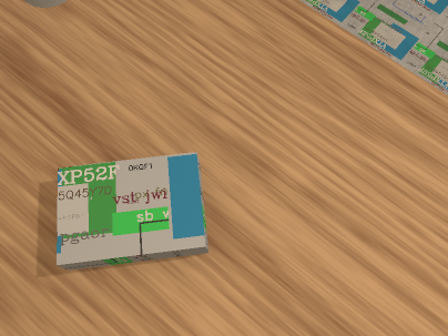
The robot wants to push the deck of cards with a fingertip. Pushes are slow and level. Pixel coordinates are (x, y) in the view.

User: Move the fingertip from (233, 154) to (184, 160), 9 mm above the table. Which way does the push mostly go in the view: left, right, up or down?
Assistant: left

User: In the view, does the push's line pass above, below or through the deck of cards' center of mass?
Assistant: Above it

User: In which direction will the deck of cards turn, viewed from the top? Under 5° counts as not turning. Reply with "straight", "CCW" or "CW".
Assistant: CCW
